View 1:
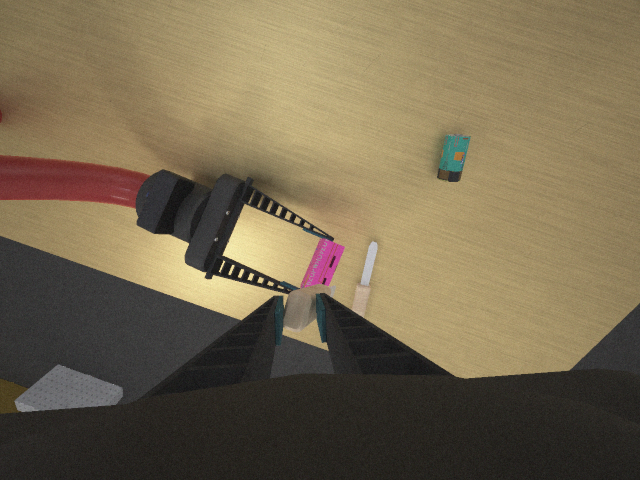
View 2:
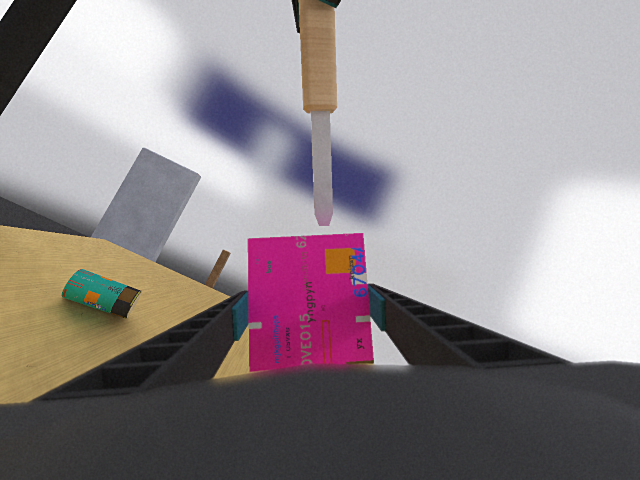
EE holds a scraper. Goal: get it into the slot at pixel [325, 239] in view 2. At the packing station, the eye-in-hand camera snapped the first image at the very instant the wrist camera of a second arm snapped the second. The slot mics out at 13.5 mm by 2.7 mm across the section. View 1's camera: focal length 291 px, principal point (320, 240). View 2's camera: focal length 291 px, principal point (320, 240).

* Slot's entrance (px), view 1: (323, 284)
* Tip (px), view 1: (334, 290)
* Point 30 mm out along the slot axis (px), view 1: (325, 289)
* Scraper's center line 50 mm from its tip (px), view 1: (325, 295)
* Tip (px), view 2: (324, 225)
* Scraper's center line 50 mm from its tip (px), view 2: (321, 148)
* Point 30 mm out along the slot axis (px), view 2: (322, 193)
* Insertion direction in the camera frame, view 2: [0.06, 0.98, -0.17]
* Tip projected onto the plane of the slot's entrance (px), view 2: (325, 242)
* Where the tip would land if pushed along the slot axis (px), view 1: (333, 288)
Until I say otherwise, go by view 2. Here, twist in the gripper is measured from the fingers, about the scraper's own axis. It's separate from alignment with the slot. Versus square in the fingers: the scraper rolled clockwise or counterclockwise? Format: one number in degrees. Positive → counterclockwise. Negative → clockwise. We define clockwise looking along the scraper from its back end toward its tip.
-20
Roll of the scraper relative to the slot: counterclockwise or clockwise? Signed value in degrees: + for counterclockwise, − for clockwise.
+6
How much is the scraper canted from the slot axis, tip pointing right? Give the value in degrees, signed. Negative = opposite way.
-1
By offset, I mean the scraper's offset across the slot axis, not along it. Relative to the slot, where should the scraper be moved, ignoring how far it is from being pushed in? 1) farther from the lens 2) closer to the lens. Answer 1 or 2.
2
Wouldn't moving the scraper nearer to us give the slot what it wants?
Yes
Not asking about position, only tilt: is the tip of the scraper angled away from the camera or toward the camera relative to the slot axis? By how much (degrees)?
Away, 17 deg
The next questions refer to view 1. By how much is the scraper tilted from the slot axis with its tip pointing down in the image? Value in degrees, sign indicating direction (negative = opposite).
+6
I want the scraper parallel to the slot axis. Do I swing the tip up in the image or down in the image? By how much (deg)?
Up, 6 deg
